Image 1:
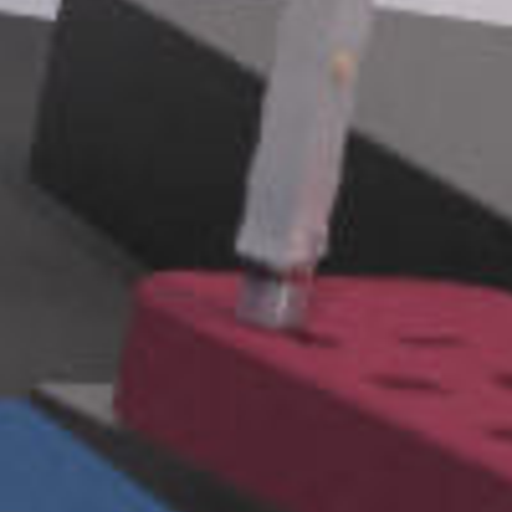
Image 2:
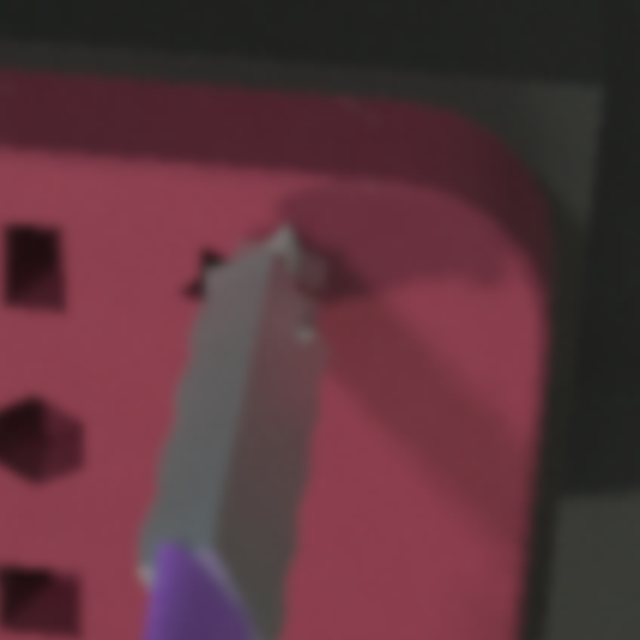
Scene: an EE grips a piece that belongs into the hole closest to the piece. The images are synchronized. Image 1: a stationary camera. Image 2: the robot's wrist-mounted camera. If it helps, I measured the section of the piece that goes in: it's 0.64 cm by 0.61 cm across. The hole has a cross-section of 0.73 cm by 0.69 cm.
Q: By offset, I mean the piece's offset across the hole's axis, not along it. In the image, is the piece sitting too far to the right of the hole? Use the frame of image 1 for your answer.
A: No
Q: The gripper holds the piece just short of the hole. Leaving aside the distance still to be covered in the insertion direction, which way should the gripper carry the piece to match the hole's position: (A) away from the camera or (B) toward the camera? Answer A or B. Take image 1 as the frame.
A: B
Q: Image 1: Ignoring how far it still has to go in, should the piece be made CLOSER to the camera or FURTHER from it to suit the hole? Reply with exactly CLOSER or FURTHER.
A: CLOSER
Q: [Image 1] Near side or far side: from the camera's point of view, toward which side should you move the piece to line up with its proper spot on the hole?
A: Near side
